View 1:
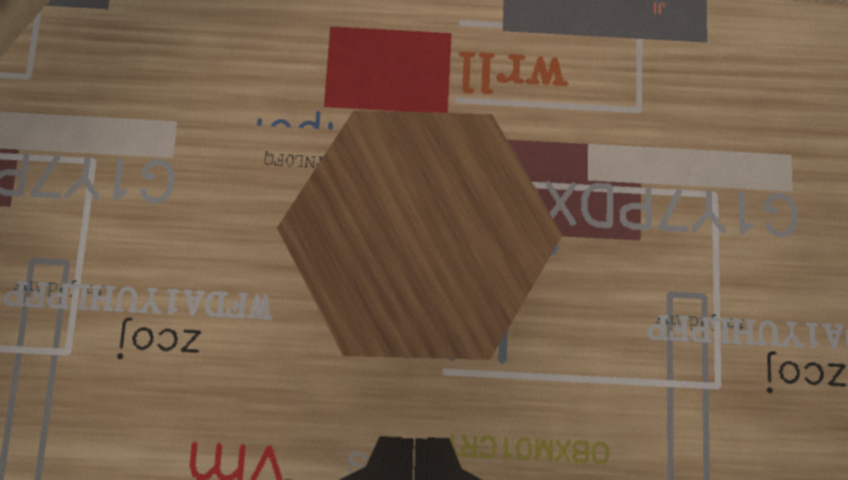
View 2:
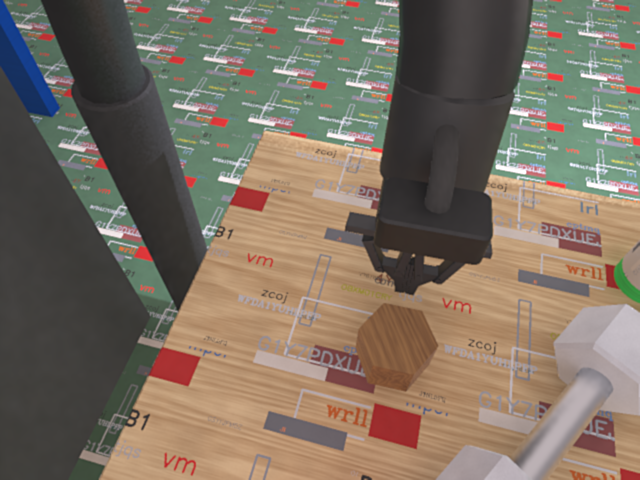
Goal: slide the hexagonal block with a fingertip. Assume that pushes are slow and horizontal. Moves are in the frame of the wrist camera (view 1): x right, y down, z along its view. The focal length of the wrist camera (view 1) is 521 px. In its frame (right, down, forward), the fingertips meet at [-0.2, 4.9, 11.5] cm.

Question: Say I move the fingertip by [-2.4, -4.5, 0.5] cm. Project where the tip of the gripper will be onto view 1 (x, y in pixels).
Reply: [311, 255]

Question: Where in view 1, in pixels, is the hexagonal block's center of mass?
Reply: [419, 242]

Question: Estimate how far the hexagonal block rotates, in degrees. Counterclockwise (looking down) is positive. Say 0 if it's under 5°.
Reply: -29

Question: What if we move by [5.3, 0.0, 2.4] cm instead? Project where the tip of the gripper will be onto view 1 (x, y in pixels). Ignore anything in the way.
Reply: [612, 422]
